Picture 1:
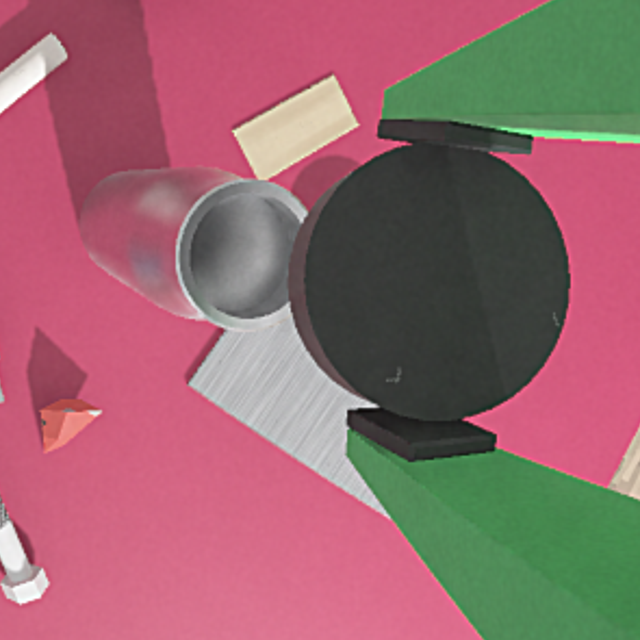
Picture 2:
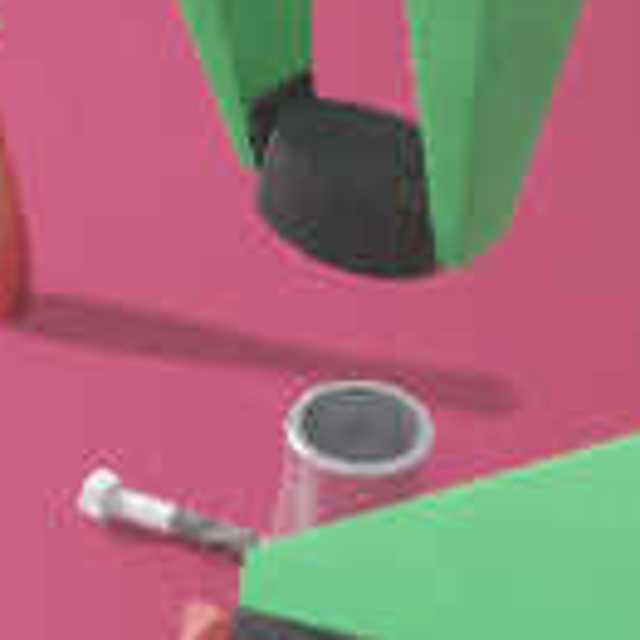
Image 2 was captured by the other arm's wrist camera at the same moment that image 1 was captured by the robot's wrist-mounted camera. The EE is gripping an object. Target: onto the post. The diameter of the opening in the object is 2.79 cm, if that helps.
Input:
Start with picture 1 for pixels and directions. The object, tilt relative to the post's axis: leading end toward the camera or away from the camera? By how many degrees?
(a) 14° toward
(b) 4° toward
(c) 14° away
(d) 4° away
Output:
c
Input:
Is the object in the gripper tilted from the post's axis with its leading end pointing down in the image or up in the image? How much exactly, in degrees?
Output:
5° down
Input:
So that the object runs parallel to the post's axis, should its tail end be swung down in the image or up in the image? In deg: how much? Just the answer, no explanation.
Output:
5° down
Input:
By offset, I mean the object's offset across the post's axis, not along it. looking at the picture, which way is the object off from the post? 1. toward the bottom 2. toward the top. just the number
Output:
2
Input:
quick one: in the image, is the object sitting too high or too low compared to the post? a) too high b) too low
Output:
a
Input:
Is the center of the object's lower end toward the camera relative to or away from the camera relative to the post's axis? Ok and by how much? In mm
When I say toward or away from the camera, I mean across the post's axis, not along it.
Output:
7 mm away
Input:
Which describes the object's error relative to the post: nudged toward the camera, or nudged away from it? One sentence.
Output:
It's nudged away from the camera.
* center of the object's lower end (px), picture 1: (412, 283)
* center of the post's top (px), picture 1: (250, 256)
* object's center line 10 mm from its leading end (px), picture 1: (436, 281)
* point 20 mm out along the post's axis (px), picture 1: (291, 266)
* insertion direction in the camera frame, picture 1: [-0.55, -0.03, 0.84]
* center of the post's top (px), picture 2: (360, 424)
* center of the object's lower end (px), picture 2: (353, 223)
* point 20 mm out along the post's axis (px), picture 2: (368, 334)
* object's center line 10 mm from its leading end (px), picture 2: (372, 168)
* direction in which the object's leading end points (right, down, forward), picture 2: [-0.33, 0.74, 0.59]
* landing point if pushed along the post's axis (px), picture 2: (337, 443)
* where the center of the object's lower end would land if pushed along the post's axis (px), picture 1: (287, 255)
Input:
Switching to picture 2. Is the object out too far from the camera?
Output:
No
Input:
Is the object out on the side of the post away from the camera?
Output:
No
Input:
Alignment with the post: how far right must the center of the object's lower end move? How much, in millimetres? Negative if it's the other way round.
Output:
4
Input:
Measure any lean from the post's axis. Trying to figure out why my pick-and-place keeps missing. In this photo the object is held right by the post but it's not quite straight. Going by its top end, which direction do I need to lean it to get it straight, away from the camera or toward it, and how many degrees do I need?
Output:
Toward the camera, 6°
